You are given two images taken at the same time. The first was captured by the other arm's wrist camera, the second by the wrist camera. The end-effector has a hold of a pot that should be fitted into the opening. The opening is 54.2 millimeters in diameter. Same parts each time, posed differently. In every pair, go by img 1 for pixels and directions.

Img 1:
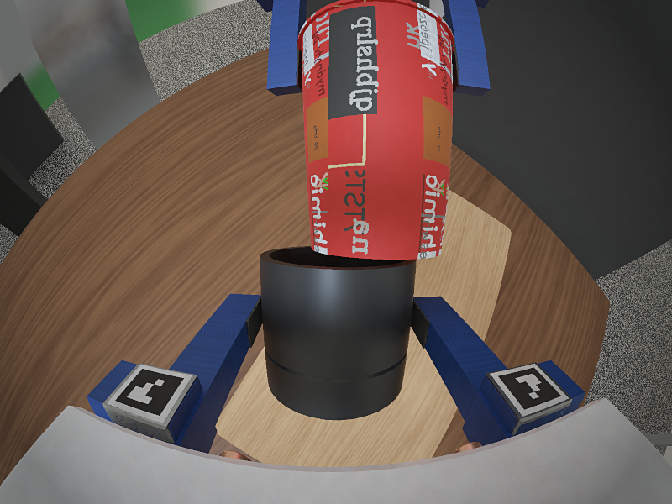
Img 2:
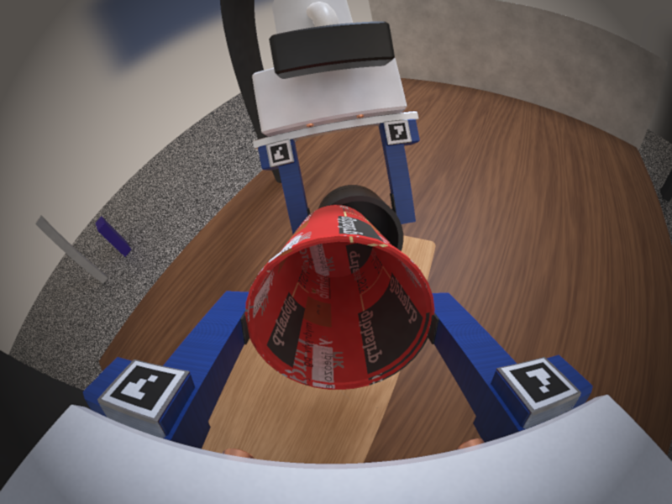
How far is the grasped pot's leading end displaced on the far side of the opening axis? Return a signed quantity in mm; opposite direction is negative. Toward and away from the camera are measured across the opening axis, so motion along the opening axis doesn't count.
-1.1
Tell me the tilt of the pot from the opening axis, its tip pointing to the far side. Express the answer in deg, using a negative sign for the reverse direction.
0
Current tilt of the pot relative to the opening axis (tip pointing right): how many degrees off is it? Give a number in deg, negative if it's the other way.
0
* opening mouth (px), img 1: (338, 254)
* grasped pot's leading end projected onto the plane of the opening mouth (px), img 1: (375, 255)
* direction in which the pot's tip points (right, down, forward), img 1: [-0.02, 0.99, 0.13]

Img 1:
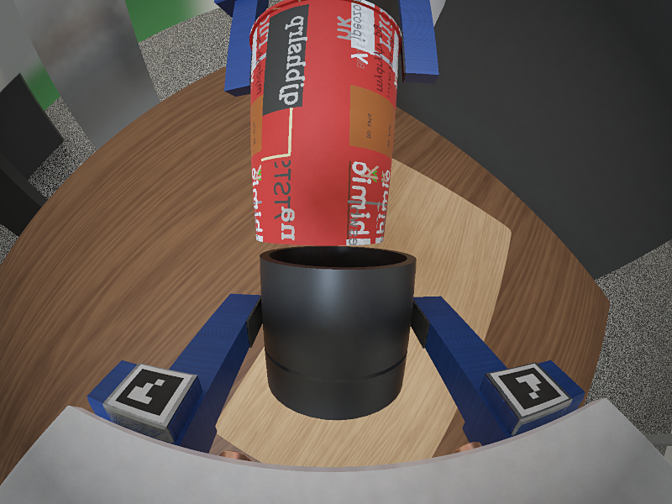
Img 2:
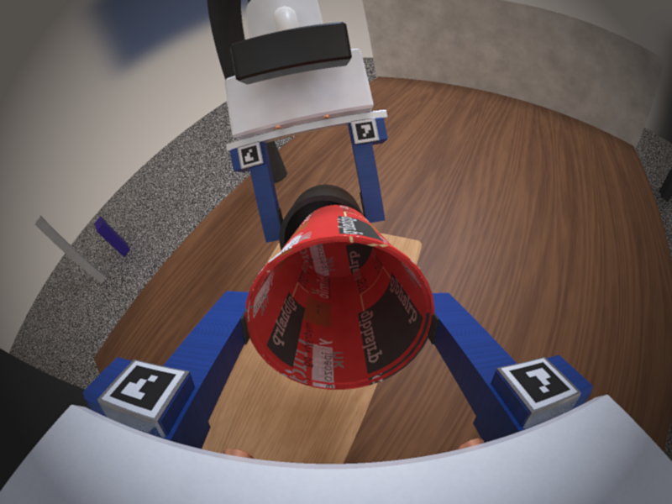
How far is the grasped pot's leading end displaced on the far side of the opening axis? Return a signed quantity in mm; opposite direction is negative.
1.1
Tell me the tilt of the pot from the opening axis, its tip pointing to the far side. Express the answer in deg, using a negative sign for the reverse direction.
0
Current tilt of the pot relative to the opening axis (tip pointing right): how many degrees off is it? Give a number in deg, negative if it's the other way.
0
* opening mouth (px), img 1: (338, 254)
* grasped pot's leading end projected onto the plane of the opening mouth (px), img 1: (319, 253)
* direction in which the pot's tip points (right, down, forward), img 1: [-0.02, 0.99, 0.13]

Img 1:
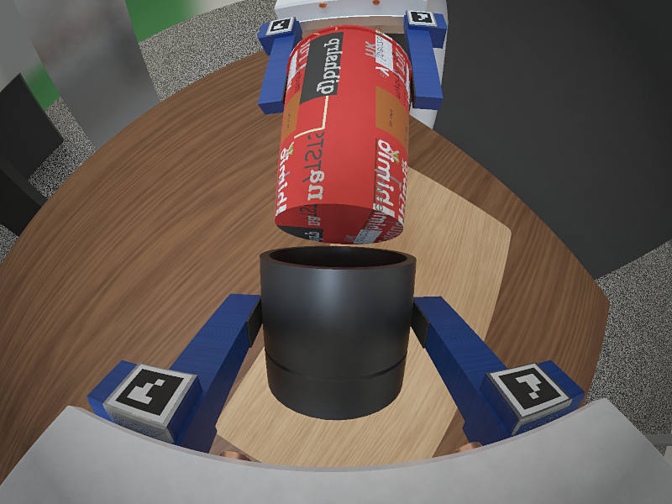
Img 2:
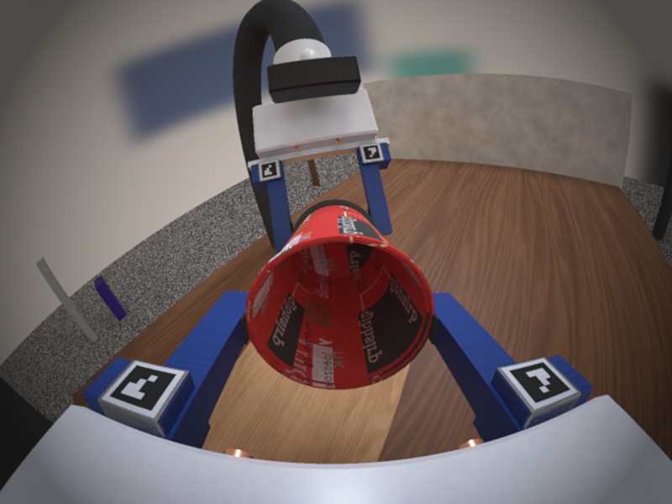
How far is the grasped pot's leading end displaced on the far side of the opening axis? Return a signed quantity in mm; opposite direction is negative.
-0.1
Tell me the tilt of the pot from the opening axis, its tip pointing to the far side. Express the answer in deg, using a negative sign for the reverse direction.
-20
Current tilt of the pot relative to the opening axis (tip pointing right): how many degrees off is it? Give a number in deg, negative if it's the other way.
-3
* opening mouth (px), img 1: (338, 254)
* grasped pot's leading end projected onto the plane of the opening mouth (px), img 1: (338, 254)
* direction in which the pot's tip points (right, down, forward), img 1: [-0.07, 0.97, -0.21]

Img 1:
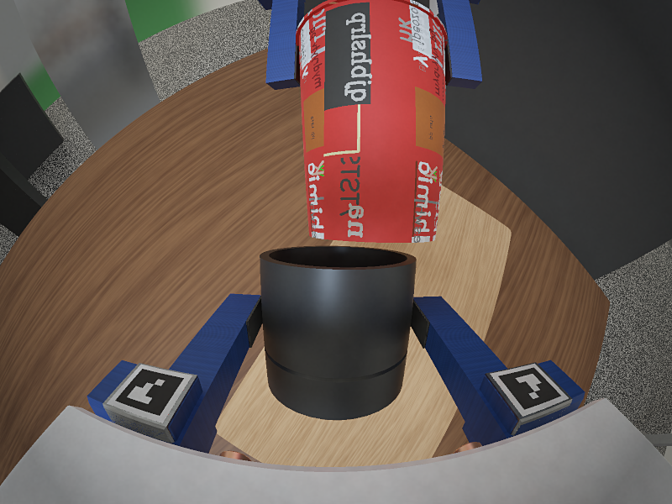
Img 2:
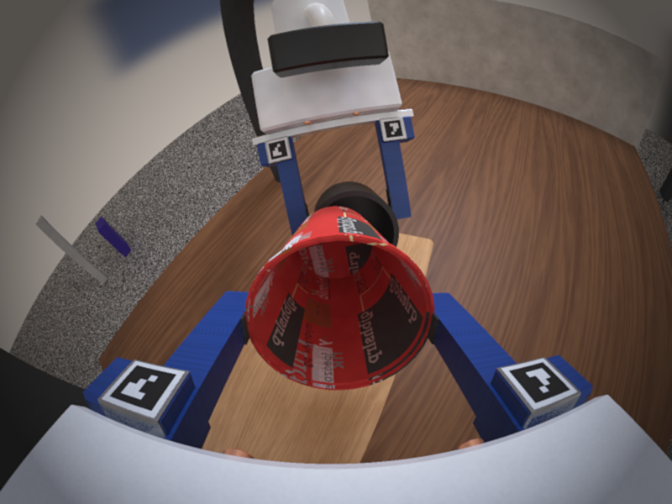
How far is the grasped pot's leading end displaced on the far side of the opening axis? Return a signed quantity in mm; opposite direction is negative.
2.1
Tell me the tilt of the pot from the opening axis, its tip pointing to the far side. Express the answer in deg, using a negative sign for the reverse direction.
0
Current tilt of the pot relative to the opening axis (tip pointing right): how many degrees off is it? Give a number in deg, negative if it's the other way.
0
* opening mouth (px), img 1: (338, 254)
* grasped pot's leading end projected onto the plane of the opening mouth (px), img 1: (371, 254)
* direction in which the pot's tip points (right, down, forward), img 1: [-0.02, 0.99, 0.14]
